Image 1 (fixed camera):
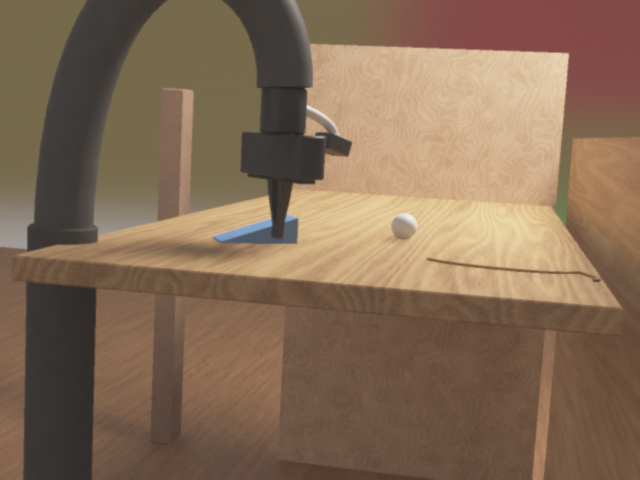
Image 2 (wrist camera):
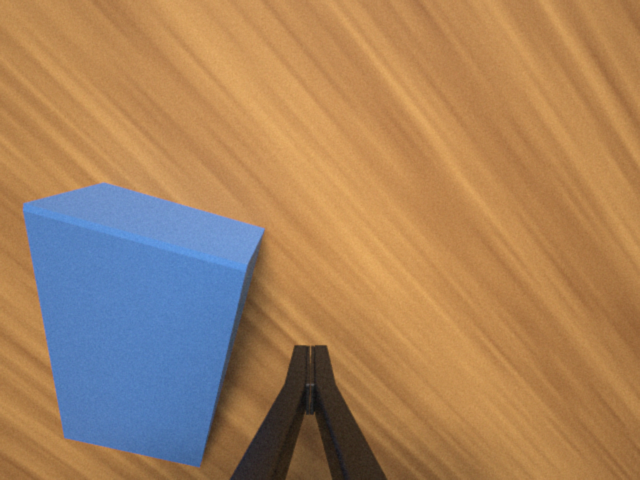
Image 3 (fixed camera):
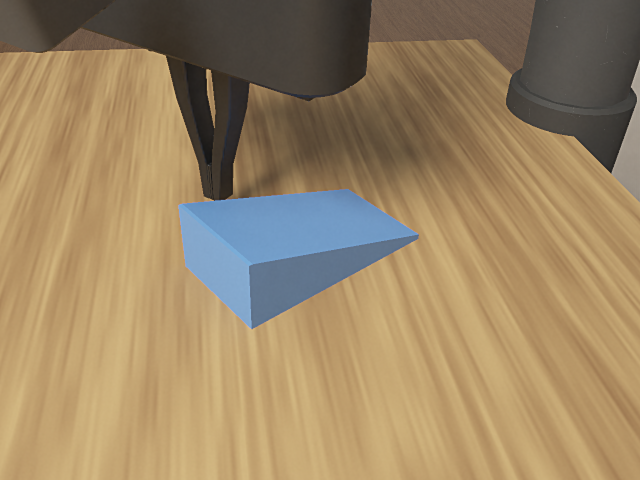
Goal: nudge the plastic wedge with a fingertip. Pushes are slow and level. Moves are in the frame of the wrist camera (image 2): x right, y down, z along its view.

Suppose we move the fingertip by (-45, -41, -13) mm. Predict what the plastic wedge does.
It slides, and turns counterclockwise by about 30° (seen from above).

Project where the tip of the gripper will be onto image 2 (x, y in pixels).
(172, 247)

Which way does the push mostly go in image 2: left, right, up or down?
left
